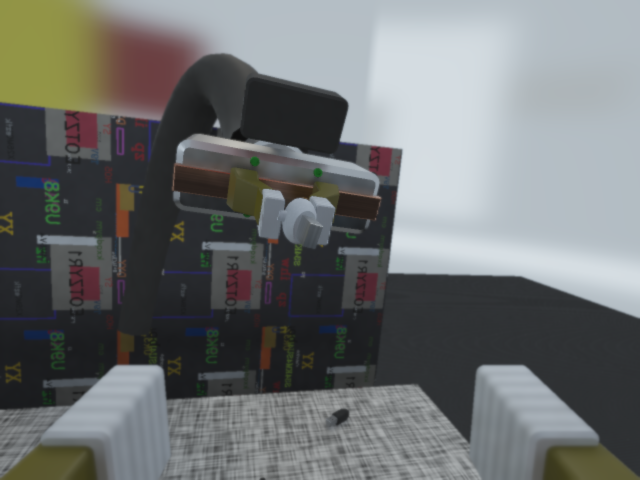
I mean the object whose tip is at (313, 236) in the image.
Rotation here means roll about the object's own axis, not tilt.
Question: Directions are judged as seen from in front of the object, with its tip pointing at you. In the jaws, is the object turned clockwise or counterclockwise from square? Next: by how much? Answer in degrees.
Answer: Clockwise, 9°

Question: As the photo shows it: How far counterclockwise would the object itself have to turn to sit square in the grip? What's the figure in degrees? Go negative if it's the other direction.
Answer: 9

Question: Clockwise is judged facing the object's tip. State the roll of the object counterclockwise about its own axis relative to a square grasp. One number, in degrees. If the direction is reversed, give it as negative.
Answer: -9

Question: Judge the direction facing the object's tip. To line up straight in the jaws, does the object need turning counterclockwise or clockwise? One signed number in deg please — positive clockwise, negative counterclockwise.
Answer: -9
